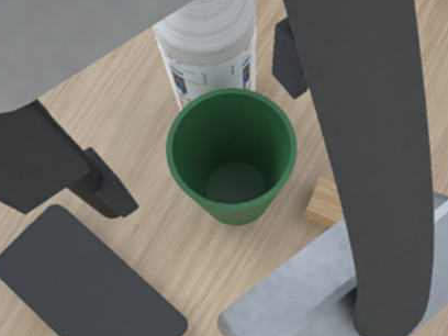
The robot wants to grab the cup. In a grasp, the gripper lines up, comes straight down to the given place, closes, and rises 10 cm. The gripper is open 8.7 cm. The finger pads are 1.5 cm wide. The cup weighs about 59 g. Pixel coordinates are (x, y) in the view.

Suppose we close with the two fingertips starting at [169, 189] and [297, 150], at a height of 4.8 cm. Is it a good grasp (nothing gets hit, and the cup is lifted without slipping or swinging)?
Yes
